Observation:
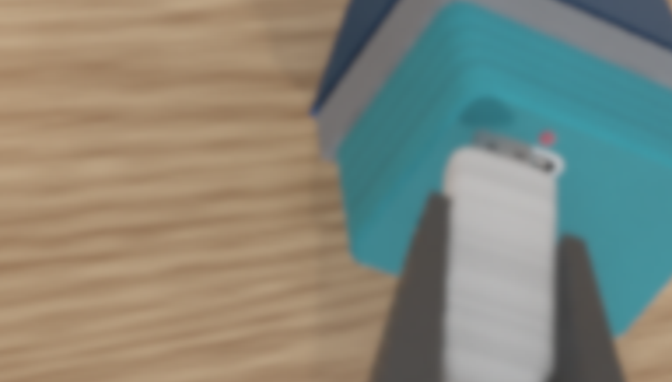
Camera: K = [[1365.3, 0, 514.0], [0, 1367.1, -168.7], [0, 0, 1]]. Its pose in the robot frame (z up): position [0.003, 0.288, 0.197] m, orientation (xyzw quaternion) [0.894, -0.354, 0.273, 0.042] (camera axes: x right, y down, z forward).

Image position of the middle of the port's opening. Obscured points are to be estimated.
(528, 160)

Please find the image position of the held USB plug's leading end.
(503, 143)

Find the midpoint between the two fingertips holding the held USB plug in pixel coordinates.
(498, 235)

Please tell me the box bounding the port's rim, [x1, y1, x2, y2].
[499, 145, 556, 175]

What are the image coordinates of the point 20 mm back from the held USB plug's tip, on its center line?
(495, 247)

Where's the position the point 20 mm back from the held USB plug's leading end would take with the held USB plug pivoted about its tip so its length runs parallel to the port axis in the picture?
(538, 263)

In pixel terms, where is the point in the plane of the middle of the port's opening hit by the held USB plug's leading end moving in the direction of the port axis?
(499, 129)

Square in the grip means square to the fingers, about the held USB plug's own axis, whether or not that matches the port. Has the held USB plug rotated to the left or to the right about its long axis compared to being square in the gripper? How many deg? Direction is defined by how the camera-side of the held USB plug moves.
1° left

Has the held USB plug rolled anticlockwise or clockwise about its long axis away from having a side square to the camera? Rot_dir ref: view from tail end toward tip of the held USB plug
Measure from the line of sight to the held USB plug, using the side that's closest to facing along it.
Clockwise

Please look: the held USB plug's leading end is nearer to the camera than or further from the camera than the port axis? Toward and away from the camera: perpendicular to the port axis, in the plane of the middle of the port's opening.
Nearer

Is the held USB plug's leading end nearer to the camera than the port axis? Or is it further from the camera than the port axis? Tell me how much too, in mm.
6.8 mm nearer

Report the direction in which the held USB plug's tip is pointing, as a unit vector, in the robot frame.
[0.69, 0.01, -0.72]

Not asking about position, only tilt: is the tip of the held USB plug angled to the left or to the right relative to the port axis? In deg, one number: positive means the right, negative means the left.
12

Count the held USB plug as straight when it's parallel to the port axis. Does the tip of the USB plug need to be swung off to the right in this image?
No.

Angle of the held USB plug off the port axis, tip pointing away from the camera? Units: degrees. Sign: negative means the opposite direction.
11

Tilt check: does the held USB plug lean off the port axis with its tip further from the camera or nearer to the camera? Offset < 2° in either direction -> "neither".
Further

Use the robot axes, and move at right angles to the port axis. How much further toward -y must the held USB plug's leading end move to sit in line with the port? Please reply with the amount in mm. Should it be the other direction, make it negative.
6.9

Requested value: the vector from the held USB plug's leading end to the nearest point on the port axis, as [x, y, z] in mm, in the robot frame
[0.8, -6.9, -1.8]
